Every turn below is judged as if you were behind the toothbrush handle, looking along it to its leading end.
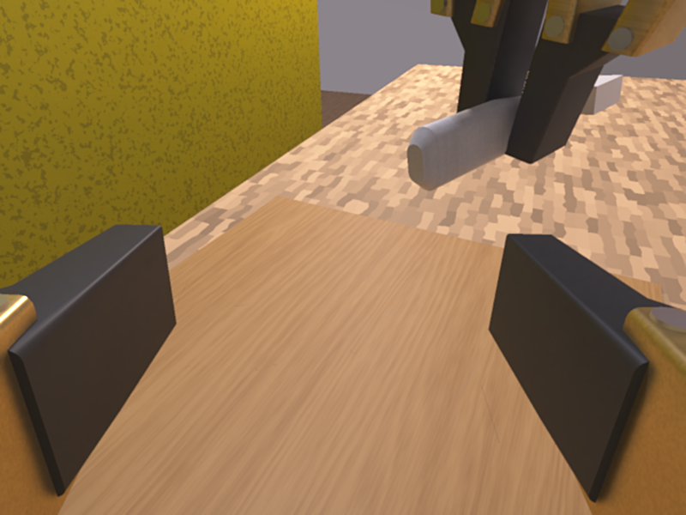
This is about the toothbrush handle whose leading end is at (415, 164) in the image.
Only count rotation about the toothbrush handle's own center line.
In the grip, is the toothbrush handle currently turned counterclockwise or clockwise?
clockwise

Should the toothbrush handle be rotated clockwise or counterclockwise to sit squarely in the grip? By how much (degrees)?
16° counterclockwise
